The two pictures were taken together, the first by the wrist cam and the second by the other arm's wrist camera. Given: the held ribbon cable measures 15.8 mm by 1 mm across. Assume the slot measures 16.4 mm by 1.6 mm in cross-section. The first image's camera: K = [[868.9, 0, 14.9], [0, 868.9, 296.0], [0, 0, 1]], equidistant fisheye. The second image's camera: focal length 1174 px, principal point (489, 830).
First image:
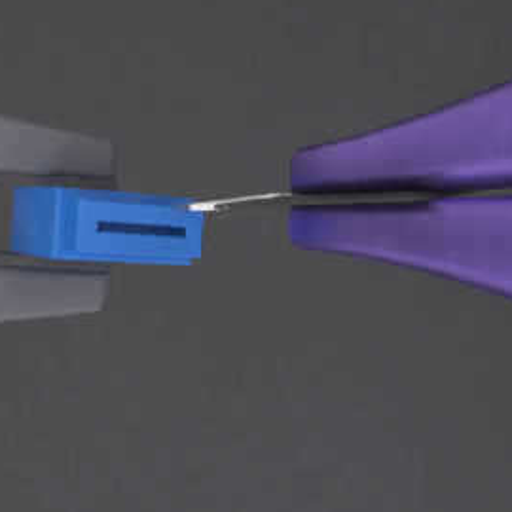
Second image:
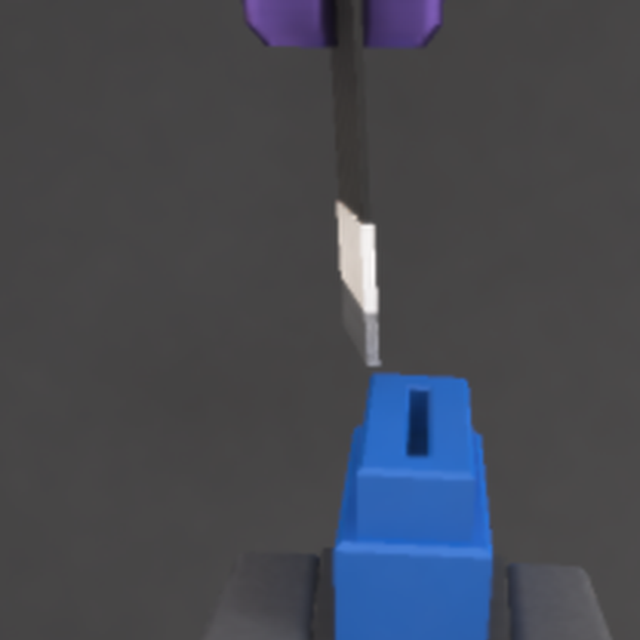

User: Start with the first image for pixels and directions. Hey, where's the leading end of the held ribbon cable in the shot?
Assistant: (214, 203)
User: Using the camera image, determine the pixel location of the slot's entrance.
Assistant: (143, 229)
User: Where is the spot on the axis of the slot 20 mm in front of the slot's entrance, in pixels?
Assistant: (216, 235)
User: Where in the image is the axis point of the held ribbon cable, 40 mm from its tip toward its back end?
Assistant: (403, 195)
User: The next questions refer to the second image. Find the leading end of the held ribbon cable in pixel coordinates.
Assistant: (360, 344)
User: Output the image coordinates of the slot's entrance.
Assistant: (418, 418)
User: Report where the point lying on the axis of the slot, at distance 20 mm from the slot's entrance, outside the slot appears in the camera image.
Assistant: (427, 120)
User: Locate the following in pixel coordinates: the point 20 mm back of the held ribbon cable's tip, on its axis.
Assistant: (346, 61)
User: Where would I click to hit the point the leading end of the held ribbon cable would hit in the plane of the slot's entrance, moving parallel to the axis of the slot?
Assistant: (360, 370)
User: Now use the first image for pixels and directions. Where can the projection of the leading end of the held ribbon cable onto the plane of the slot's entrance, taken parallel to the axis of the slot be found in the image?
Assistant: (207, 203)
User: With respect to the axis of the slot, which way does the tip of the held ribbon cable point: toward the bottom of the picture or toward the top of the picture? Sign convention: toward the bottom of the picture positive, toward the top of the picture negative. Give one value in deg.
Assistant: +3
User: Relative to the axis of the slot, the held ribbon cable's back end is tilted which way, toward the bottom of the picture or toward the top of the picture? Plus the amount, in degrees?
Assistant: Up, 3°
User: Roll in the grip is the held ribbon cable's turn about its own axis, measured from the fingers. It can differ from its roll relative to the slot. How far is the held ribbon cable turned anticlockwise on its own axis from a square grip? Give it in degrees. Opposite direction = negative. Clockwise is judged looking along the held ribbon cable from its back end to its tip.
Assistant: +10
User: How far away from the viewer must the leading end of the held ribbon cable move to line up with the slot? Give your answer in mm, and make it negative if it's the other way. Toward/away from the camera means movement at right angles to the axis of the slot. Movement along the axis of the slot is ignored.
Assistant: -11.9
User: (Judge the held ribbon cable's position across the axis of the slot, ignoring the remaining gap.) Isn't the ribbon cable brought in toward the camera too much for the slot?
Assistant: No
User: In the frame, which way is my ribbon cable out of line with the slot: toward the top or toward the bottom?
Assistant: top
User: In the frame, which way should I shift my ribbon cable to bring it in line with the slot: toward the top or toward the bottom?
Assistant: bottom
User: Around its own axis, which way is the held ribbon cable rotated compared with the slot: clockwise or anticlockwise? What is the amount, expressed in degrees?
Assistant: Anticlockwise, 10°
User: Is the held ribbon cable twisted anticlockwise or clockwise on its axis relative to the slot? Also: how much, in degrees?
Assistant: Anticlockwise, 10°
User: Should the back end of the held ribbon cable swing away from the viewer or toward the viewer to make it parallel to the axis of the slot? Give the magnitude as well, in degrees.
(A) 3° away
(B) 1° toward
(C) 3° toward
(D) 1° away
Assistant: C
